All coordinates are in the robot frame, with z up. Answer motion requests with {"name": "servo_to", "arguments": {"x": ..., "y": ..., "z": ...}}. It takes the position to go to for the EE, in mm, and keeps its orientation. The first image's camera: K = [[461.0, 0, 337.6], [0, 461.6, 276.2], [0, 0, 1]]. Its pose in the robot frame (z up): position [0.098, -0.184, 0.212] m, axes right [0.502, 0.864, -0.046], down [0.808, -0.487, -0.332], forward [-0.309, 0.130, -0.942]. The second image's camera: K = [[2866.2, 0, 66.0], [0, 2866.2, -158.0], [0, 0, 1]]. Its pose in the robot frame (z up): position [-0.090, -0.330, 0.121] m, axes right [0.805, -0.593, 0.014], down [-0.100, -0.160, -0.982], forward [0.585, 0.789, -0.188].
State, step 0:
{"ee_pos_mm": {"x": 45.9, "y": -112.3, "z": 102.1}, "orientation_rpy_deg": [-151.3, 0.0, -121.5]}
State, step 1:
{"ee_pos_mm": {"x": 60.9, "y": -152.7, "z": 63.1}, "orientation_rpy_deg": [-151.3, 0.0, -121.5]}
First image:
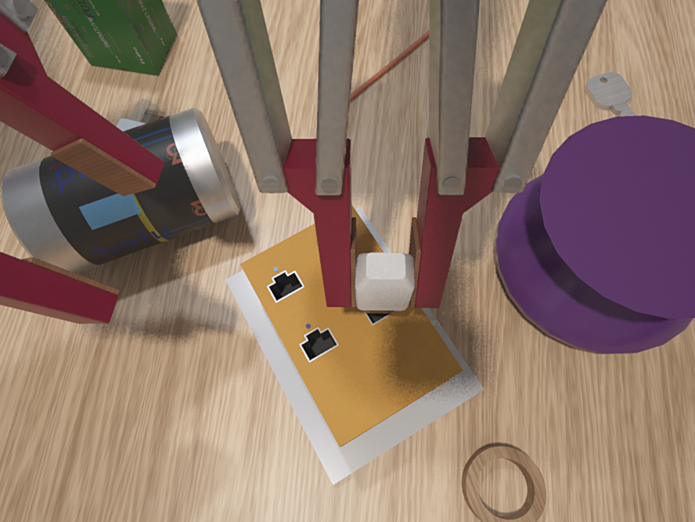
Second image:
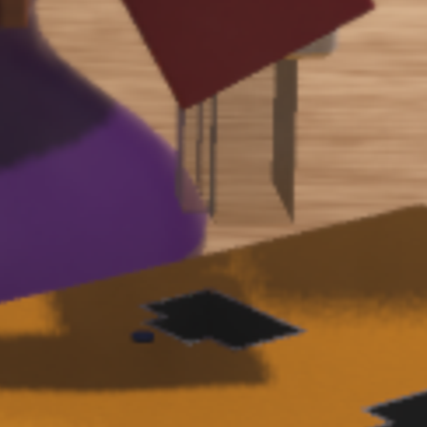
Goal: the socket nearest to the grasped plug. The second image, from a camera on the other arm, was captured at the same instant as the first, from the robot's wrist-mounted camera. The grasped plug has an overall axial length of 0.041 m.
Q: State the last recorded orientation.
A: [-151.3, 0.0, -121.5]
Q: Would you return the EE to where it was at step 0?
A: {"name": "servo_to", "arguments": {"x": 45.9, "y": -112.3, "z": 102.1}}
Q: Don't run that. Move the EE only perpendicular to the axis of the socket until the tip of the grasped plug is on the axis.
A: {"name": "servo_to", "arguments": {"x": 60.1, "y": -151.2, "z": 63.1}}
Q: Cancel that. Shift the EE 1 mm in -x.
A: {"name": "servo_to", "arguments": {"x": 59.9, "y": -152.7, "z": 63.1}}
